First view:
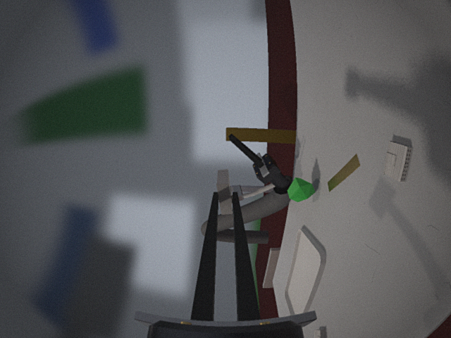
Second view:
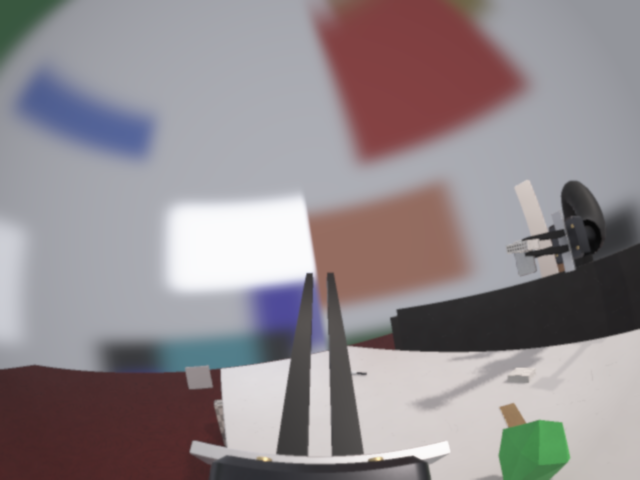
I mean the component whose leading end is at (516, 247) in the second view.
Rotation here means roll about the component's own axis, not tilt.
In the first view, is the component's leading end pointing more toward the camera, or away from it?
Away
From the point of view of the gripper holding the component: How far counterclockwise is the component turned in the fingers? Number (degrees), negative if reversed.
6
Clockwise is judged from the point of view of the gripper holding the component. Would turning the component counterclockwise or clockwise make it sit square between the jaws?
Clockwise
